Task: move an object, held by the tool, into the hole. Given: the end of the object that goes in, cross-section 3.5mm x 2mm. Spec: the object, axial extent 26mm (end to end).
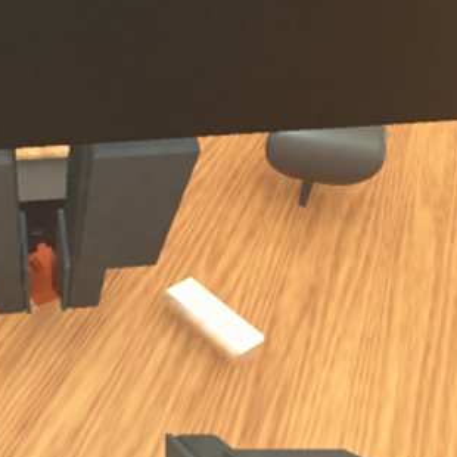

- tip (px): (41, 245)
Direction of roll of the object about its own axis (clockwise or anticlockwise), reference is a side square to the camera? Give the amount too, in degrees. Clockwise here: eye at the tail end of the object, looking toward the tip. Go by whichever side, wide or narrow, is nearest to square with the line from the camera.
Unclear from this view: somewhere between 17° anticlockwise and 61° anticlockwise. A closer look or another angle would help.
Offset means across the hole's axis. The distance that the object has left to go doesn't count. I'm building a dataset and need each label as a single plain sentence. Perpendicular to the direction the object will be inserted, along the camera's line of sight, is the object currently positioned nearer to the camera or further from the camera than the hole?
It is positioned further from the camera.
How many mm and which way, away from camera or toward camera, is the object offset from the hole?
3.2 mm away from the camera.
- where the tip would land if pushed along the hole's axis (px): (40, 237)
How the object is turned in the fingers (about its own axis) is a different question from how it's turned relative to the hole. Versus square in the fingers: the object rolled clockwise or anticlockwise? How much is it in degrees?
Can't tell exactly from this view: somewhere between 10° clockwise and 34° anticlockwise. A closer look or another angle would help.
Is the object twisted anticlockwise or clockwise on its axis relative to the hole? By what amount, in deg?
Can't tell exactly from this view: somewhere between 4° clockwise and 40° anticlockwise. A closer look or another angle would help.
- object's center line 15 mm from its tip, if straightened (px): (45, 273)
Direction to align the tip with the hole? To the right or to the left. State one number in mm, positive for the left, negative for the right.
0.6
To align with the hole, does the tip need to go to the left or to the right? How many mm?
left, 0.6 mm
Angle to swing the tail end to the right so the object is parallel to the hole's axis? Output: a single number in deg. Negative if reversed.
3
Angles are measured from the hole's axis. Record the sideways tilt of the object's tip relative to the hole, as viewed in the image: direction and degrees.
Right, 3°
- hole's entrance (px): (38, 230)
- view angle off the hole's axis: 38°
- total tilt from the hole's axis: 3°
